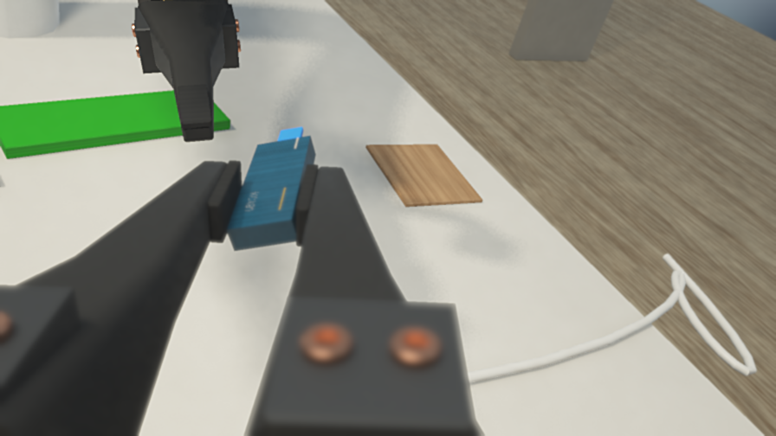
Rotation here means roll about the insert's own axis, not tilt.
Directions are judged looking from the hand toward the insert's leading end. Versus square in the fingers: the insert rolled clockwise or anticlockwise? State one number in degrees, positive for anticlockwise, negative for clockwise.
+14.1
